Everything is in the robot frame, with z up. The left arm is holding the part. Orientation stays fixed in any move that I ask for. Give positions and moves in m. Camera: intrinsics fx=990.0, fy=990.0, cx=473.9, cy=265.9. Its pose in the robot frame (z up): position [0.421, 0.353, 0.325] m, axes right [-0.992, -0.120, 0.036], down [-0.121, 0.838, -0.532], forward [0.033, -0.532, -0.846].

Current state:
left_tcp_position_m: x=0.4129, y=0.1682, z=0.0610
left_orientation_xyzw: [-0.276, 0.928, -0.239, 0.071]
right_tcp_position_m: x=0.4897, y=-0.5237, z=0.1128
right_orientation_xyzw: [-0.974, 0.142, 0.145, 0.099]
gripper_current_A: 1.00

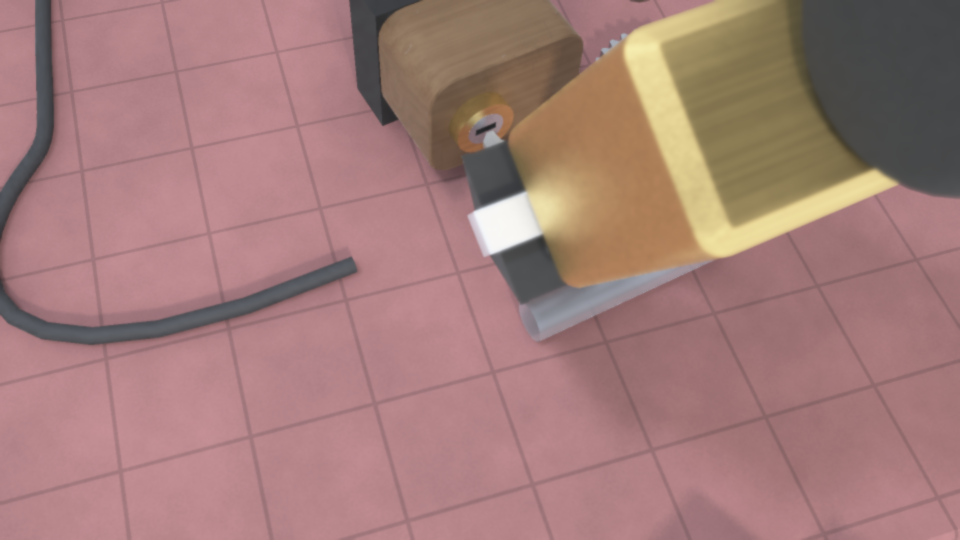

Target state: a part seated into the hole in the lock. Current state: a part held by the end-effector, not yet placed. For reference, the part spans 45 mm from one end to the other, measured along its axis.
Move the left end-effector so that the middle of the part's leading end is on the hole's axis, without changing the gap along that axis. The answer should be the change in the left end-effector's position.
x=0.0000, y=0.0000, z=0.0000
